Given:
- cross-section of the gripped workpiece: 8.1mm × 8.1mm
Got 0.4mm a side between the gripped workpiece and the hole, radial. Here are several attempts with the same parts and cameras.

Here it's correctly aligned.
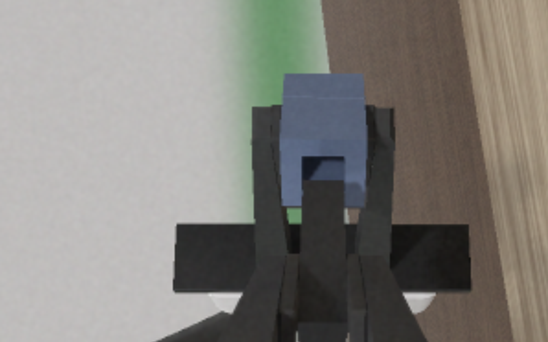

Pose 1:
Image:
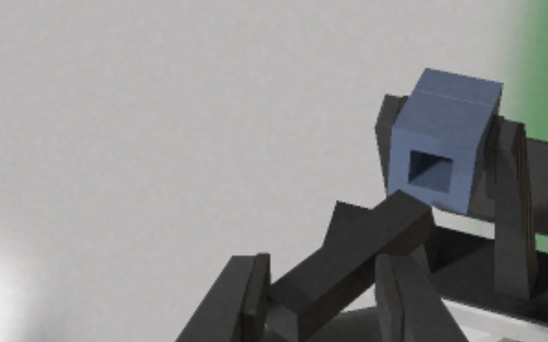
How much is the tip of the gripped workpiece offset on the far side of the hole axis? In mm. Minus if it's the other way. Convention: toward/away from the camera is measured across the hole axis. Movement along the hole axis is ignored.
1.5

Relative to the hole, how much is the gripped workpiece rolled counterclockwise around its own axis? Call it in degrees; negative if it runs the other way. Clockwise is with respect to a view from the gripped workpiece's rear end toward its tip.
0
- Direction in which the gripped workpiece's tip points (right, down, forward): [0.65, -0.49, 0.58]

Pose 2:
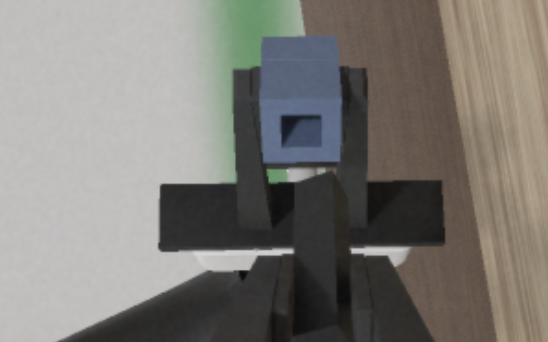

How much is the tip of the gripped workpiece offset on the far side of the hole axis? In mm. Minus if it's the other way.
-2.6

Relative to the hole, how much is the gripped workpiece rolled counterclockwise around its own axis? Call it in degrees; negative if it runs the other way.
23
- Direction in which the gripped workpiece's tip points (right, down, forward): [-0.03, -0.72, 0.70]

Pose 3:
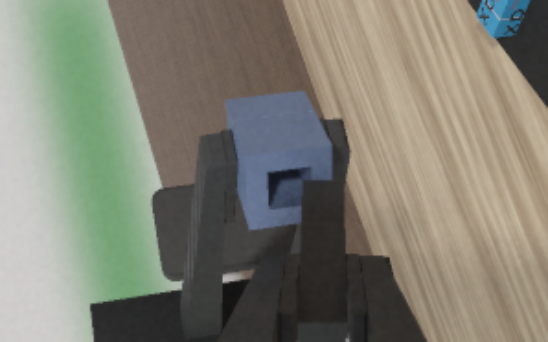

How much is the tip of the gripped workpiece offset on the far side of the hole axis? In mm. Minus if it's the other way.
2.7

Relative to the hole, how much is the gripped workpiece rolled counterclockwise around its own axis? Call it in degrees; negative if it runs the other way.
0
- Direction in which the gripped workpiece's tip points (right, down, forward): [-0.02, -0.66, 0.75]

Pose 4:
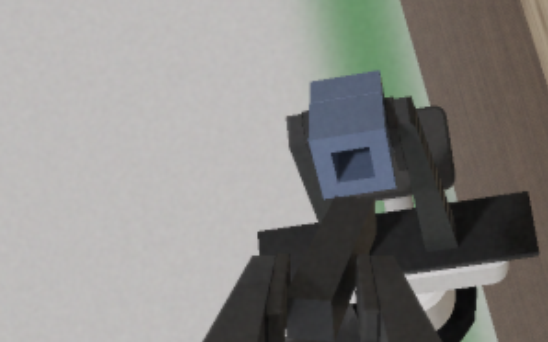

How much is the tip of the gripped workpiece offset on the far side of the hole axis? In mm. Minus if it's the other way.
-7.2

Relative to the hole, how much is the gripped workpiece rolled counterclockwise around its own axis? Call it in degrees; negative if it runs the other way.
-6
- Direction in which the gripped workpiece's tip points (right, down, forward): [0.22, -0.47, 0.85]

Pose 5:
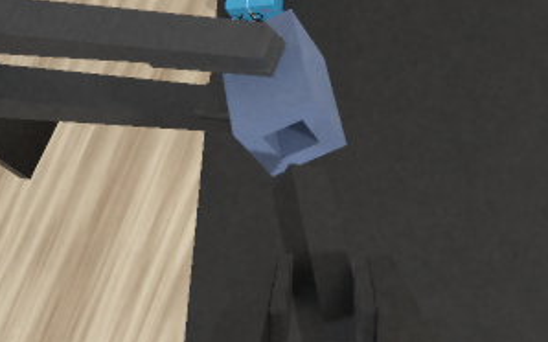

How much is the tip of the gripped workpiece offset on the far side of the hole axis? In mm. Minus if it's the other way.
-1.5
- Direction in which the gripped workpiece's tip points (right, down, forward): [-0.20, -0.83, 0.52]

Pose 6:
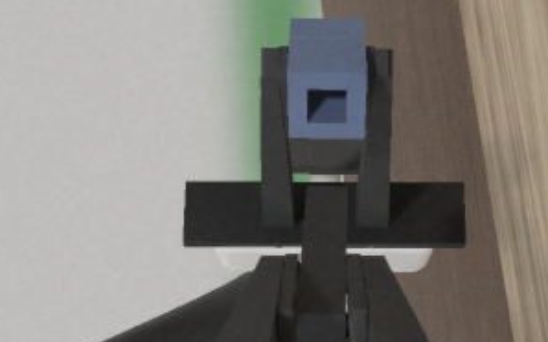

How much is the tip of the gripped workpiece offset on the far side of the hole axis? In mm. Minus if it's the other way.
3.4

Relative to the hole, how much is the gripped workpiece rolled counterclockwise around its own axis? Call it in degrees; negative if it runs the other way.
1
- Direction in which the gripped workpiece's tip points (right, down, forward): [0.01, -0.59, 0.80]

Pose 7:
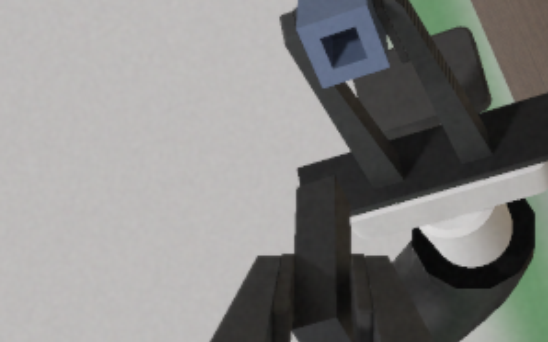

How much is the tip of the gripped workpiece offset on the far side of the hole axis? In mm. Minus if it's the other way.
5.3

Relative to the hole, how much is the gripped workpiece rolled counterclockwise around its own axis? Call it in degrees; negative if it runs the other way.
2
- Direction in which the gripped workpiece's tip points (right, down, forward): [-0.02, -0.66, 0.75]
